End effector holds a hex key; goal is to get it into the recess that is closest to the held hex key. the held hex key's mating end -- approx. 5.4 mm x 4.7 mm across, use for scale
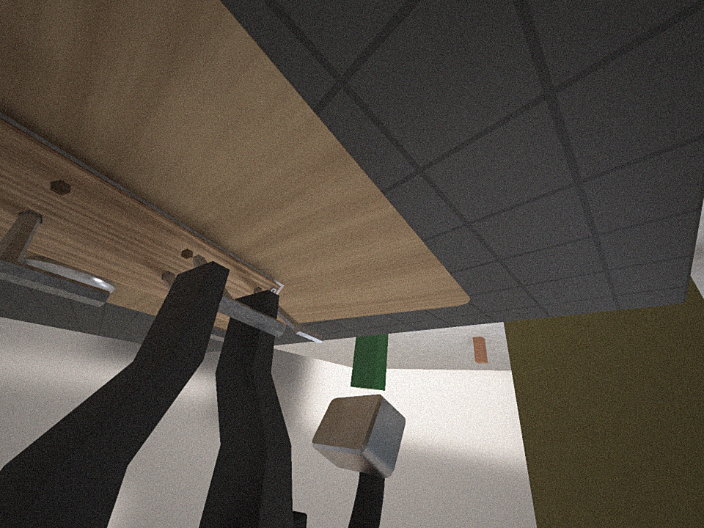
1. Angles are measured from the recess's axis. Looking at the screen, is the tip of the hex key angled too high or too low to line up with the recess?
Too low
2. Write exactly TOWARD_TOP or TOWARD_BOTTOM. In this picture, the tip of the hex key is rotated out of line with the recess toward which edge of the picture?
TOWARD_BOTTOM
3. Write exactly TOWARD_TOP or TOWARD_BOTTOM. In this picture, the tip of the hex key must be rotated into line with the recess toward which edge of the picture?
TOWARD_TOP
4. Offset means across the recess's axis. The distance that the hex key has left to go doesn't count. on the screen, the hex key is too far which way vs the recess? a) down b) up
b
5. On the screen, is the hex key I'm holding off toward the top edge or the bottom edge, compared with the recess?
top
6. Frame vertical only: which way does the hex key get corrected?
Toward the bottom
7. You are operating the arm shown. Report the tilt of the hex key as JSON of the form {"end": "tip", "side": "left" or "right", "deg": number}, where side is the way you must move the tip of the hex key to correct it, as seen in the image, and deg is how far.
{"end": "tip", "side": "left", "deg": 6}
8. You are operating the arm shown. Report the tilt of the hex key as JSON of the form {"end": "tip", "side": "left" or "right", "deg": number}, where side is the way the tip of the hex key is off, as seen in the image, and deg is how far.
{"end": "tip", "side": "right", "deg": 6}
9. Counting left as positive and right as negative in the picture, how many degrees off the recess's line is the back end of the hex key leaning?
6°
